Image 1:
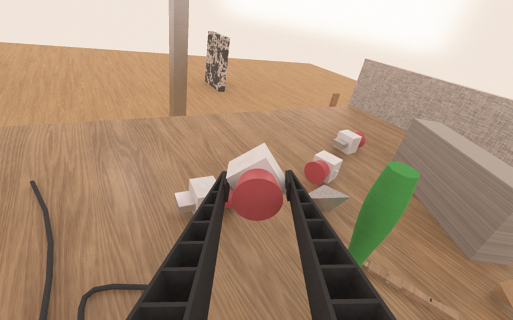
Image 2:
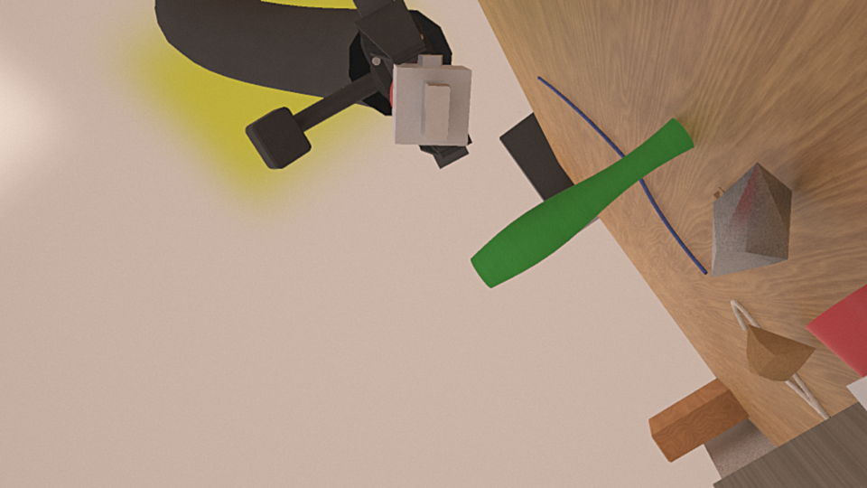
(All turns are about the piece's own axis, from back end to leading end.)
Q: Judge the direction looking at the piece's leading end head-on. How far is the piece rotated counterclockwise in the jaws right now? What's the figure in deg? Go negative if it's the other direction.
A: -30
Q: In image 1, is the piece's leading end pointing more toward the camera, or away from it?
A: away
